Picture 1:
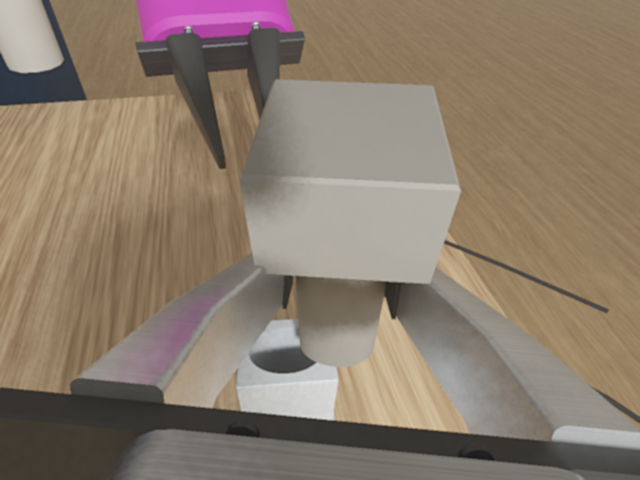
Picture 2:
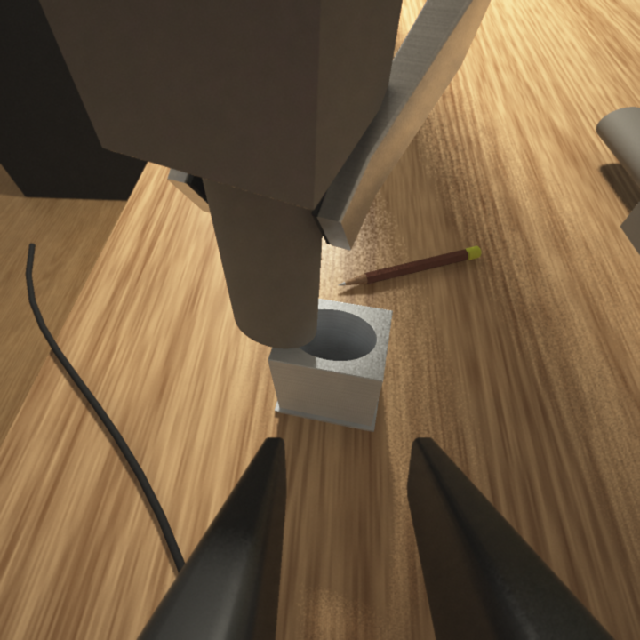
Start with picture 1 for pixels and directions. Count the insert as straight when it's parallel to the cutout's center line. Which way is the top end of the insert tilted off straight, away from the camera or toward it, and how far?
Toward the camera, 2 degrees

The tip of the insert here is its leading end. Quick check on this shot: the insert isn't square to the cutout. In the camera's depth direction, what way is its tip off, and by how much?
Away from the camera, 2°

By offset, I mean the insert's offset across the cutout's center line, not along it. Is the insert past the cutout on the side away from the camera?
Yes

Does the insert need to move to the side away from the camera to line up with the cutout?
No

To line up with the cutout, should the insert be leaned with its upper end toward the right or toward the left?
Its upper end should be leaned toward the right.

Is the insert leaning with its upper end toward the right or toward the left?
Its upper end is leaning toward the left.

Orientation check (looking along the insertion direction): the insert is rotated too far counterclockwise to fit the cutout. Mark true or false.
False

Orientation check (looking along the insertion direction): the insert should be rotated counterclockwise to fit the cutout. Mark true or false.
True

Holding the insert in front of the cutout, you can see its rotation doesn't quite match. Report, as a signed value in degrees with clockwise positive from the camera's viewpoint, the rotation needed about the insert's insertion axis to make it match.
-10 degrees

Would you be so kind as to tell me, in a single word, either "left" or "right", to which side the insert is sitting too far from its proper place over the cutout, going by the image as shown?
right

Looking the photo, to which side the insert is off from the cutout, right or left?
Right
